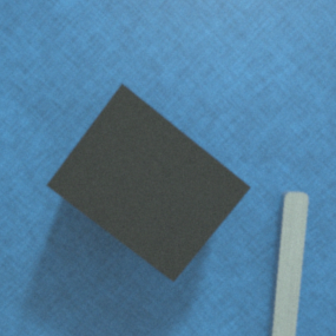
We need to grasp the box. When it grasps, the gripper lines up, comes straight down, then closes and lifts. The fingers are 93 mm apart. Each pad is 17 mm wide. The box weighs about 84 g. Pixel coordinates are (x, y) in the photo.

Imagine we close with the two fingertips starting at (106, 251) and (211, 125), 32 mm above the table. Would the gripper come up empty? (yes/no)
no
